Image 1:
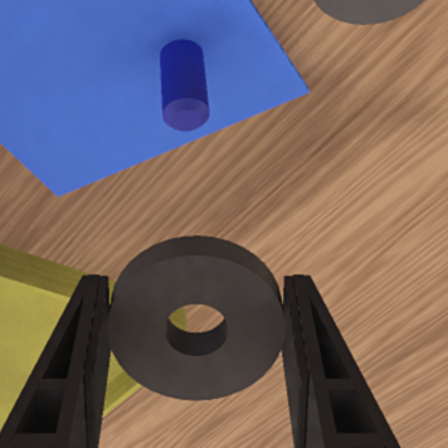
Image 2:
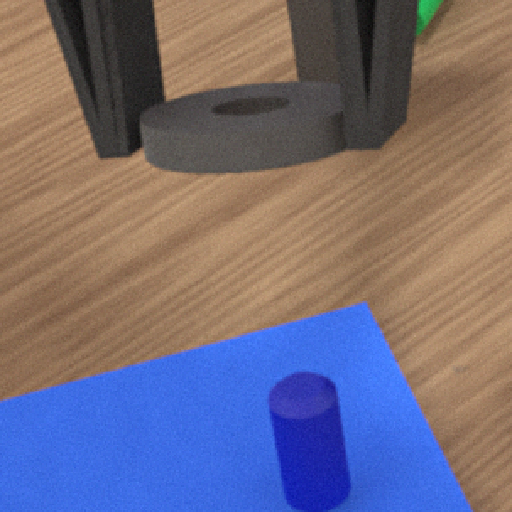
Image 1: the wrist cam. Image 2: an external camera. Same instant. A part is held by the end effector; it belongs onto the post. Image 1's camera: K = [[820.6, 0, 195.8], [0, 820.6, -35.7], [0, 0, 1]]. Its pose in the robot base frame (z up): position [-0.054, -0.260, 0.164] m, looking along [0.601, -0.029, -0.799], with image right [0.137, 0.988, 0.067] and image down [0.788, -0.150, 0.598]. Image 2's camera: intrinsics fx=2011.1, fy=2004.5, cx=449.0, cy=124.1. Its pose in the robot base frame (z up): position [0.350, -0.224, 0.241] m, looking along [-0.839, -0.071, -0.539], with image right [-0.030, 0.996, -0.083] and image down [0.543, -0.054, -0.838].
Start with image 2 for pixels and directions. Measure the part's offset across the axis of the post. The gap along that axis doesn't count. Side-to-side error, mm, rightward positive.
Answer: -1 mm
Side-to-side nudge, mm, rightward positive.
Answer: 1 mm
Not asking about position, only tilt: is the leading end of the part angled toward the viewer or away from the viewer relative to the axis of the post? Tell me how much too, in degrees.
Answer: toward, 19.2°
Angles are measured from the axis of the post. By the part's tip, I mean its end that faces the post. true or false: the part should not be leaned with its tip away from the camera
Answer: false
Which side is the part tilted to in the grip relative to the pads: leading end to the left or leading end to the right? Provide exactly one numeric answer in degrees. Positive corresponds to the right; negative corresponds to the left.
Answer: 0.0
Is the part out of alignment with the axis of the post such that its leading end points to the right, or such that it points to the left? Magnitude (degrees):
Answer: left, 2.7°
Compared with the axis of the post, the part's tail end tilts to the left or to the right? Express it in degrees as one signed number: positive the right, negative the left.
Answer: 2.7
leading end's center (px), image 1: (196, 307)
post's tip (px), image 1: (186, 120)
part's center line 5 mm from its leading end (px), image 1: (196, 326)
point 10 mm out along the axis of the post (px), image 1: (189, 153)
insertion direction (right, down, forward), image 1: [-0.07, -0.60, 0.80]
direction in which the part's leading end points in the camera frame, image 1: [0.00, -0.31, 0.95]
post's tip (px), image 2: (301, 386)
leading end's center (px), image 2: (255, 145)
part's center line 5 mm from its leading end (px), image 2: (252, 113)
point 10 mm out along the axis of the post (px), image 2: (293, 339)
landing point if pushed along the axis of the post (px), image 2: (295, 387)
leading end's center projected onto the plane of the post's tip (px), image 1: (183, 122)
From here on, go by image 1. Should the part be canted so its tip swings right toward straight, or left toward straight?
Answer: Left
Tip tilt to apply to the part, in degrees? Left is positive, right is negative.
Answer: +2.8°
